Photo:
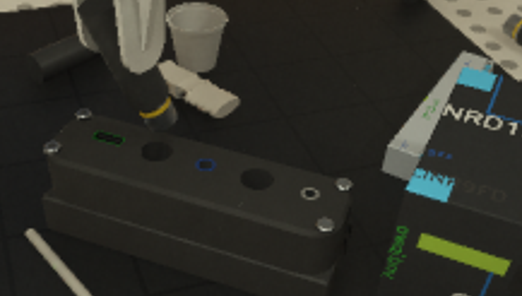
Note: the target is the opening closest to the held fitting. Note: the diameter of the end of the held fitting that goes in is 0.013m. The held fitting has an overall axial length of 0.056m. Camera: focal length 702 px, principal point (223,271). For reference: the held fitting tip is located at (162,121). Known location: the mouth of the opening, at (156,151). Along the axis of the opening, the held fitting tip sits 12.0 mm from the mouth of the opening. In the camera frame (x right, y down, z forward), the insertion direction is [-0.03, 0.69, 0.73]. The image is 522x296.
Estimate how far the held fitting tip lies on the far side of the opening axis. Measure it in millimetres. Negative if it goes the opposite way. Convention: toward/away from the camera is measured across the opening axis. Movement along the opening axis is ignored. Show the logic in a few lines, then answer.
Tip at (162,121), opening at (156,151)
Gap along the axis ≈ 12.0 mm
Pushed straight in, it lands at (163,145)
Its miss has a component of 5.5 px to the far side
Scale that way ≈ 1.47 px/mm
Offset = 5.5 / 1.47 = 3.7 mm
Final answer: +3.7
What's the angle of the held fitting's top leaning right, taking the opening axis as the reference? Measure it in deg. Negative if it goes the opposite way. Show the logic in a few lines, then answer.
Tip at (162,121)
50 mm back along its center line: (106,15)
If it were straight, that would be at (157,0)
The difference has a component of 52.1 px left
At about 2.89 px/mm, that's 52.1 / 2.89 = 18.0 mm
Its top leans asin(18.0 / 50) = 21° that way, so its tip points right
Final answer: -21
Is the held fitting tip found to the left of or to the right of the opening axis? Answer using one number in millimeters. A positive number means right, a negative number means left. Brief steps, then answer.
Tip at (162,121), opening at (156,151)
Gap along the axis ≈ 12.0 mm
Pushed straight in, it lands at (163,145)
Its miss has a component of 7.6 px right
Scale that way ≈ 2.44 px/mm
Offset = 7.6 / 2.44 = 3.1 mm
Final answer: +3.1
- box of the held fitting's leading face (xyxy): [148, 110, 176, 132]
